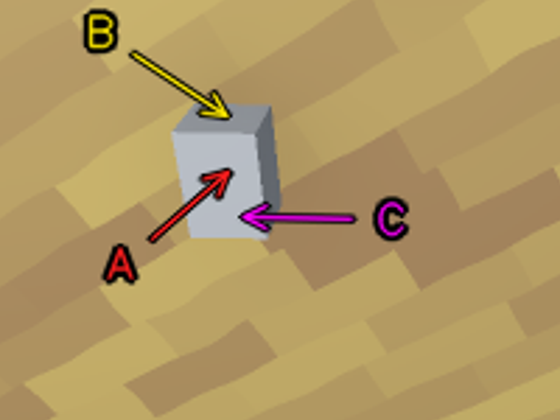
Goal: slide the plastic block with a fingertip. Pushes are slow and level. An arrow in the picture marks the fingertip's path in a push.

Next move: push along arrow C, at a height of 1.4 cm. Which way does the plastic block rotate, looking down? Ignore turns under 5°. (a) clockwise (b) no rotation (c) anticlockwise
a
